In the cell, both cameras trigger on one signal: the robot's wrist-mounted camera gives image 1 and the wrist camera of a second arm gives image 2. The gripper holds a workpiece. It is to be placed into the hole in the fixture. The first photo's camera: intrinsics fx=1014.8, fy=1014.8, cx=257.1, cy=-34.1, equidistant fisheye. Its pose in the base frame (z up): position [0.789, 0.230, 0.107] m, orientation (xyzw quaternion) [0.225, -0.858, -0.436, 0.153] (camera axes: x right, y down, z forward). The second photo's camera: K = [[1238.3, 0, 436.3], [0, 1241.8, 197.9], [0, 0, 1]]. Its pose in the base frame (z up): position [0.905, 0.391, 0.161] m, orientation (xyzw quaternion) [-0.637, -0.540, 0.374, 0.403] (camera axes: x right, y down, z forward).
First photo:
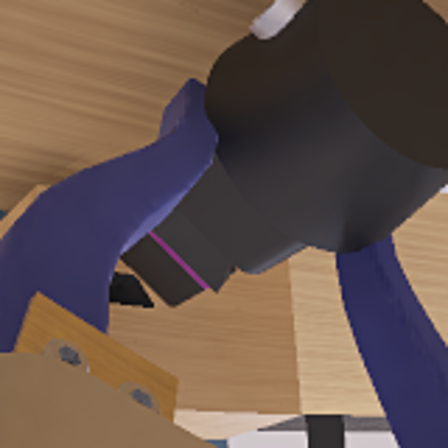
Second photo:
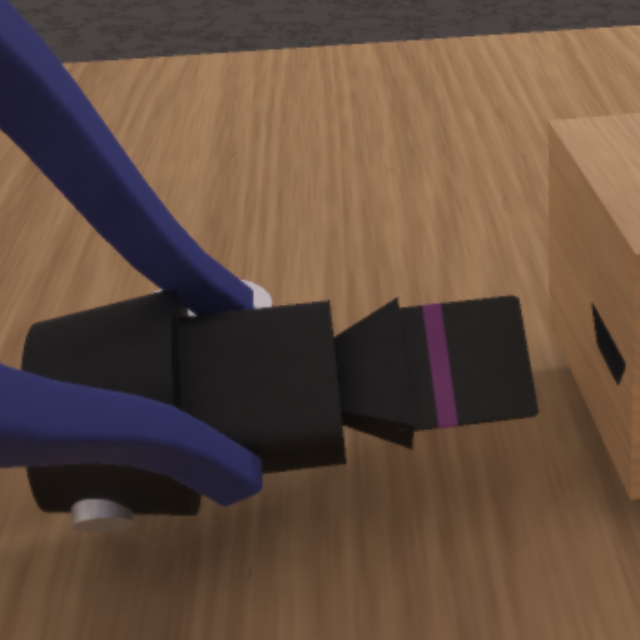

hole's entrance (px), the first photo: (104, 286)
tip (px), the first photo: (141, 260)
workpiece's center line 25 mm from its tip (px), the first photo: (193, 224)
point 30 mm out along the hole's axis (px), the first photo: (159, 249)
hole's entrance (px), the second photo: (607, 348)
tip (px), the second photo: (526, 359)
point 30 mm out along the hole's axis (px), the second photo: (461, 363)
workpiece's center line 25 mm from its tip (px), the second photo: (405, 373)
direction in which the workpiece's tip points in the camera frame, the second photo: [0.99, -0.10, 0.09]
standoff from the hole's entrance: 16.2 mm
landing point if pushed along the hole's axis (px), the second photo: (604, 351)
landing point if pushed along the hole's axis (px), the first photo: (112, 279)
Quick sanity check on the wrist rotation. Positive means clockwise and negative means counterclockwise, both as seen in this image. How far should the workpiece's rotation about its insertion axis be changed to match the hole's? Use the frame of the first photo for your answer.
-40°
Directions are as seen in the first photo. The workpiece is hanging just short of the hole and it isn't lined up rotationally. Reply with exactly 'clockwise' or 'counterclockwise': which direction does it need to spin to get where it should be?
counterclockwise
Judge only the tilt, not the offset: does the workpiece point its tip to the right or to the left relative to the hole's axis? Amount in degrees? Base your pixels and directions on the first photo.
1° left
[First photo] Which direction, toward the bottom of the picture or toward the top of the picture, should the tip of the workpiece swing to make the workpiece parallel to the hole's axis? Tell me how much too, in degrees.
1° up
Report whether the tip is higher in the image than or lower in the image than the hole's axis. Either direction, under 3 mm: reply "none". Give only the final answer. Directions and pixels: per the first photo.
none
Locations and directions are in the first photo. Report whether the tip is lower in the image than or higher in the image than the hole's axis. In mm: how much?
2.2 mm higher
